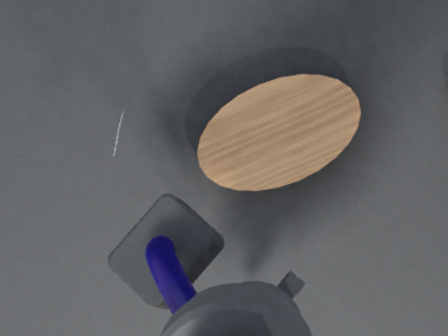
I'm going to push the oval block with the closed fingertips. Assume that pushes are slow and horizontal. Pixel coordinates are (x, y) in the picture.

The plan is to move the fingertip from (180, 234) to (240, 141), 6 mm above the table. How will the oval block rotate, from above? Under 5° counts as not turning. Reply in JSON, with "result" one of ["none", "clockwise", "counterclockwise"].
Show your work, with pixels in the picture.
In the picture, it goes mostly up.
The center of mass is at (279, 132).
The push's line passes left of the center of mass.
Pushing up, left of the center of mass, turns it clockwise.
Answer: {"result": "clockwise"}
